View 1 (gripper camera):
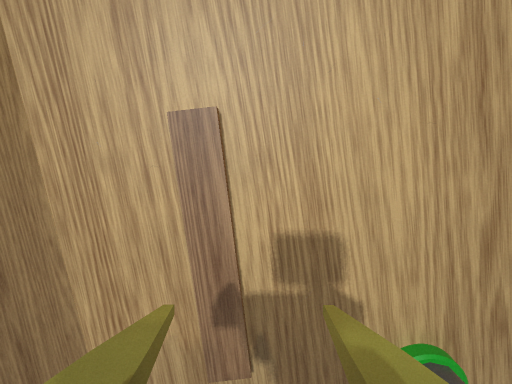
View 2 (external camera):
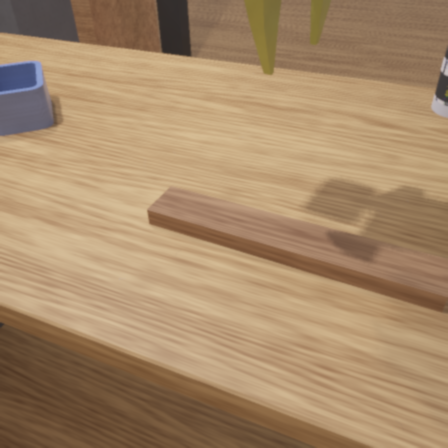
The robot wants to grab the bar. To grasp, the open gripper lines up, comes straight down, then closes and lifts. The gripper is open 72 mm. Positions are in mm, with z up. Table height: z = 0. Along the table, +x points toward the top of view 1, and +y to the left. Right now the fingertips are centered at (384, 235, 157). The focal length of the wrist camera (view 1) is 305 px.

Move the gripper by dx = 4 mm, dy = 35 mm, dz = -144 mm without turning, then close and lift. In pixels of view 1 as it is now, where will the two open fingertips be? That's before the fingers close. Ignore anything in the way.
(175, 224) and (251, 225)

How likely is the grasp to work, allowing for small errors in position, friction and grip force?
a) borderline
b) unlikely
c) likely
c

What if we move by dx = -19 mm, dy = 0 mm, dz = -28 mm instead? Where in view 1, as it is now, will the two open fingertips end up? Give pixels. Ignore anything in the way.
(187, 313) and (310, 314)

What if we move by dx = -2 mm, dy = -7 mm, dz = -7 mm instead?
(192, 304) and (333, 304)

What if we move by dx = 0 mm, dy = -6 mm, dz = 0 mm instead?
(187, 308) and (335, 309)

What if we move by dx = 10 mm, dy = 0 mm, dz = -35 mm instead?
(188, 262) and (309, 262)

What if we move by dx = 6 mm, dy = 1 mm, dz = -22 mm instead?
(181, 277) and (311, 278)

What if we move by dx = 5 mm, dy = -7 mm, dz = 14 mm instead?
(183, 315) and (347, 315)

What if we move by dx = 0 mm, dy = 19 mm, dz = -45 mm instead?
(161, 271) and (275, 271)

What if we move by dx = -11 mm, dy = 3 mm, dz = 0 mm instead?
(168, 329) and (315, 329)
